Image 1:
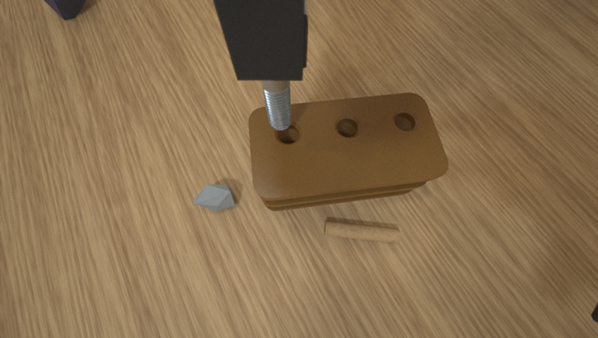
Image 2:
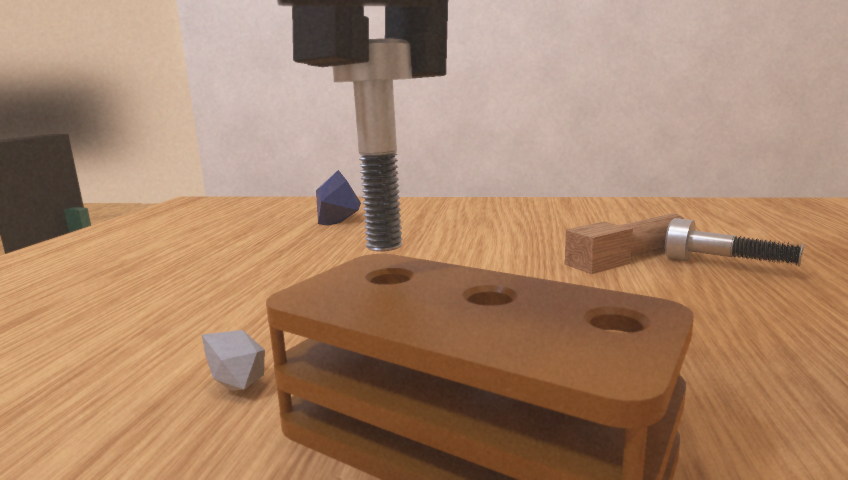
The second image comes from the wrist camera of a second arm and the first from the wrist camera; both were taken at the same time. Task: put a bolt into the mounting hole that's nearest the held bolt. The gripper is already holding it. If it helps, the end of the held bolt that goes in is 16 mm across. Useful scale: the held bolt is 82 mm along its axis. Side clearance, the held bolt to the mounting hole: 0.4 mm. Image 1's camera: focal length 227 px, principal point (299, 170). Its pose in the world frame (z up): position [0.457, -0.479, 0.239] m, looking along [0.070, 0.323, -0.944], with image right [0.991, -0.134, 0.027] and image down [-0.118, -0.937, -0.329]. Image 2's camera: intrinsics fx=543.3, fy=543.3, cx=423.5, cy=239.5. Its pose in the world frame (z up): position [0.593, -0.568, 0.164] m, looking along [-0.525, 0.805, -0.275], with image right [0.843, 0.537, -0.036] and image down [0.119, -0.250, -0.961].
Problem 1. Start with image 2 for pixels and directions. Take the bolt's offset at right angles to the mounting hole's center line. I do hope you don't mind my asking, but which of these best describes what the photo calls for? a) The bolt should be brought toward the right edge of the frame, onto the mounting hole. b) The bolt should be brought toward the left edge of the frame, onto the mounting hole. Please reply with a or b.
a
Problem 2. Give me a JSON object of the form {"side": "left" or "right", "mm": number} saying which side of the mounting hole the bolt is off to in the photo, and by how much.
{"side": "left", "mm": 1.6}
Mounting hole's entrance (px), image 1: (288, 132)
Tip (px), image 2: (384, 246)
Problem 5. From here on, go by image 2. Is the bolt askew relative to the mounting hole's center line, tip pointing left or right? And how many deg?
1° right
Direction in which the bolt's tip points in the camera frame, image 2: [0.05, 0.96, 0.27]
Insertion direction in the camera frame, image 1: [-0.03, 0.33, 0.94]
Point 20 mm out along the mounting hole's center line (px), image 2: (387, 229)
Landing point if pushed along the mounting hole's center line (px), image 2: (385, 271)
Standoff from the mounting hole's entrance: 11.2 mm
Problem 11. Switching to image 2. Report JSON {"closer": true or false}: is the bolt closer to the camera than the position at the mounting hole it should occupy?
{"closer": false}
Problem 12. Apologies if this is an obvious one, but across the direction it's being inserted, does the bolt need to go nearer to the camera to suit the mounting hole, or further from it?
nearer
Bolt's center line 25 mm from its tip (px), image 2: (380, 188)
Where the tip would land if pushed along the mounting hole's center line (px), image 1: (281, 128)
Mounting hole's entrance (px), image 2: (389, 275)
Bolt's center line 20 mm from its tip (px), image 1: (278, 104)
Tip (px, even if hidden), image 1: (280, 121)
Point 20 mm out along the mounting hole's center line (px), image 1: (287, 118)
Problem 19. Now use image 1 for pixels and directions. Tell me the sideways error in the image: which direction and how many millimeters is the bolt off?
Left, 5.2 mm
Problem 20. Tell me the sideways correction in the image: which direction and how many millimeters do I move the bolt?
Right, 5.2 mm
